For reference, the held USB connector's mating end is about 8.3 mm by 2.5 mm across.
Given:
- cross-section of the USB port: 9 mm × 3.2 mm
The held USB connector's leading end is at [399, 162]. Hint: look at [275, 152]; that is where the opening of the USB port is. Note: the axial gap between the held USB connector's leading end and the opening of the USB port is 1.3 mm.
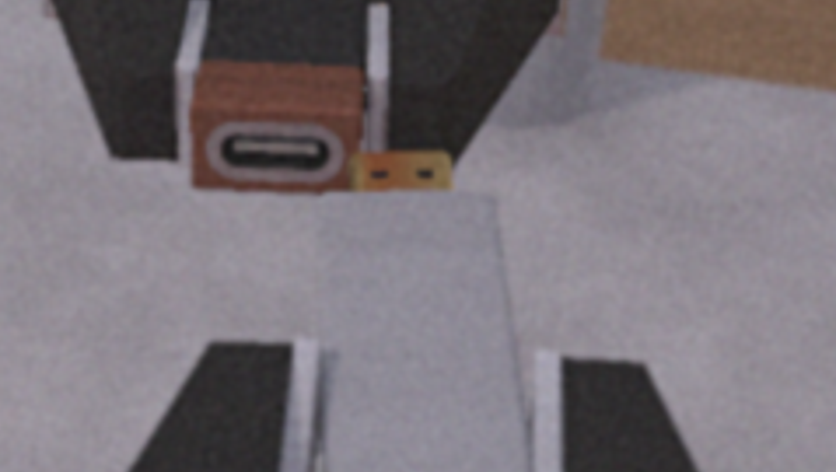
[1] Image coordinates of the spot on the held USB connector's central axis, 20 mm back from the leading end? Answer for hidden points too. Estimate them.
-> [413, 324]
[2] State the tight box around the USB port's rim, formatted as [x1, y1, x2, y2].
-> [220, 133, 329, 170]
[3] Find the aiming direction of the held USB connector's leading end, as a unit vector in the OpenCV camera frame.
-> [-0.07, -0.62, 0.78]
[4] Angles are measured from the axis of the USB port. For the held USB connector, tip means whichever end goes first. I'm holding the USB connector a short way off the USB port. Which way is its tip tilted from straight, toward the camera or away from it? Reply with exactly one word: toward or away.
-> toward
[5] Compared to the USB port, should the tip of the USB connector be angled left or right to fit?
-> Right.
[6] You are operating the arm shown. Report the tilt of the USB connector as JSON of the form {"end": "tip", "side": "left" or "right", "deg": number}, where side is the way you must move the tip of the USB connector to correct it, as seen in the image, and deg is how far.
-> {"end": "tip", "side": "right", "deg": 4.6}
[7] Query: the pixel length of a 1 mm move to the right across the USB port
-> 12.4
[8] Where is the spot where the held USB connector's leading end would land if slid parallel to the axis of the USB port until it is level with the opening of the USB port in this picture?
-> [399, 154]
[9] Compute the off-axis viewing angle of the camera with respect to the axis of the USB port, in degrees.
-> 28.3
